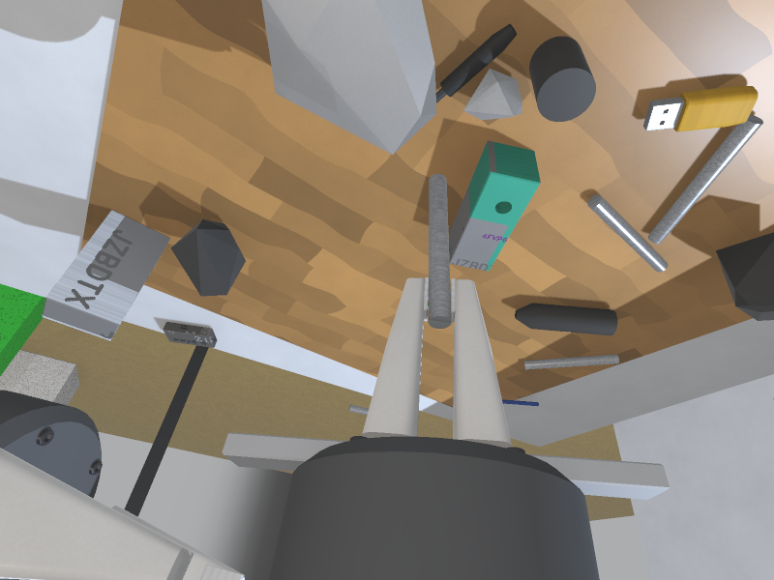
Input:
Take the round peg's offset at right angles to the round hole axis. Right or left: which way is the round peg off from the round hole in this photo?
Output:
It's off to the left.

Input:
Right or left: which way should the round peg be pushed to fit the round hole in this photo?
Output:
It should be pushed to the right.

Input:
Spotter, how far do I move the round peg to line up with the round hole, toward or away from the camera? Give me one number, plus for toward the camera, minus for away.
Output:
-25.2 mm

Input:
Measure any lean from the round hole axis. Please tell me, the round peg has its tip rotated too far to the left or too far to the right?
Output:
Too far to the left.

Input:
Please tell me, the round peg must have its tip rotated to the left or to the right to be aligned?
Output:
To the right.
